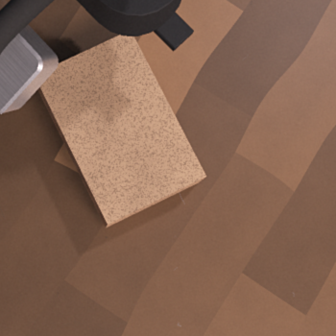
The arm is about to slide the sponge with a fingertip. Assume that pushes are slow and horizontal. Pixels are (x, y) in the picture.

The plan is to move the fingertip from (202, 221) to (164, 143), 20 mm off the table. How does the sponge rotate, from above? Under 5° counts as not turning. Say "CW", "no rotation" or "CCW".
CCW
